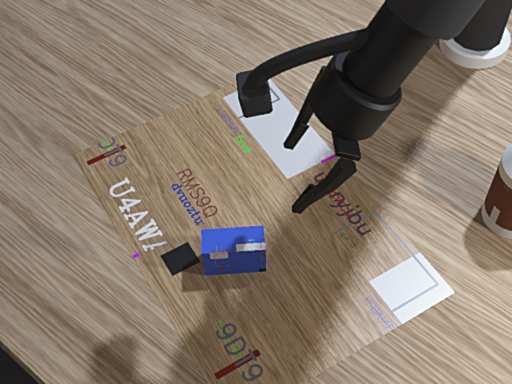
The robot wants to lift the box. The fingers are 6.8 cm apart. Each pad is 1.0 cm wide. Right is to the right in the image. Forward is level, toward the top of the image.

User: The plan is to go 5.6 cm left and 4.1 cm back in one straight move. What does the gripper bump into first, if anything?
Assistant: Nothing
